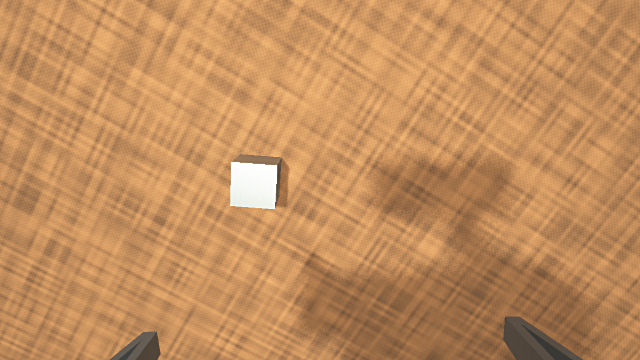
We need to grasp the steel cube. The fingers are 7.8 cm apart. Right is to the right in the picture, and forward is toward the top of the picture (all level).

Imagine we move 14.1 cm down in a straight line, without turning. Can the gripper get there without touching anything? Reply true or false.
false
